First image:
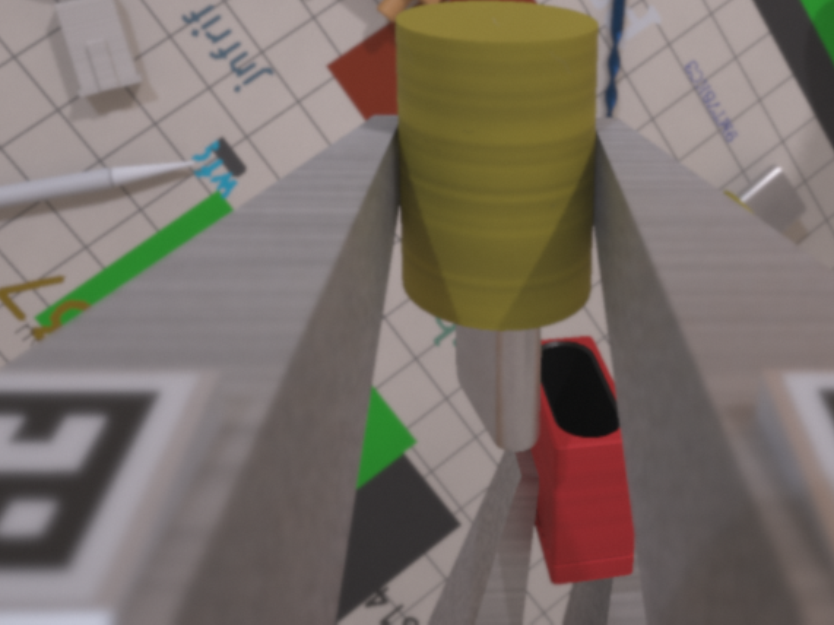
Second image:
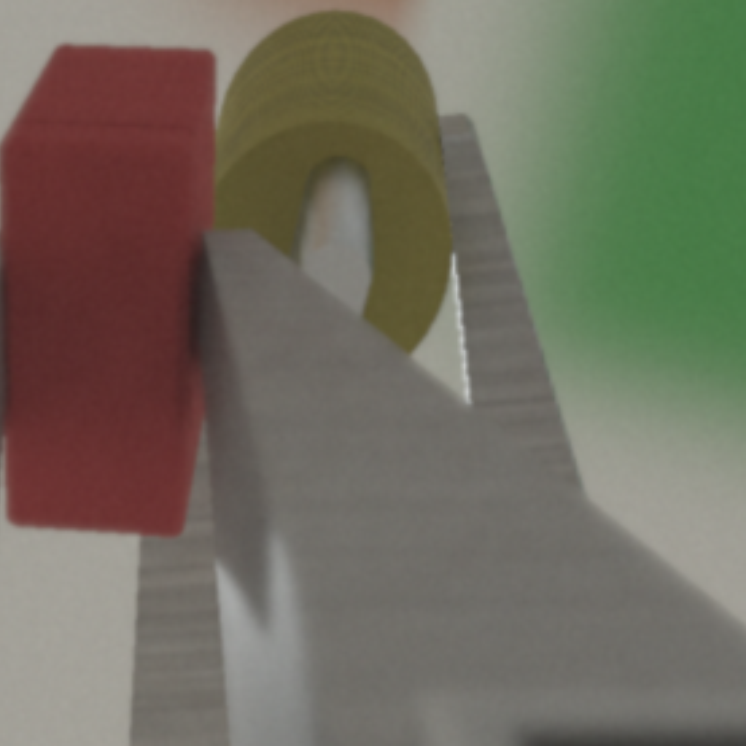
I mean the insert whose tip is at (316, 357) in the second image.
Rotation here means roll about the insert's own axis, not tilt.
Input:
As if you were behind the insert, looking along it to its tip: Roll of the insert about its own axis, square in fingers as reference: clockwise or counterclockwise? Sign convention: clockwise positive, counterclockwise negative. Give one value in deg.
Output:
-19
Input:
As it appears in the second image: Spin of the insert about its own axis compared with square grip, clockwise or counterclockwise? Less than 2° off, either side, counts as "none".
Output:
clockwise
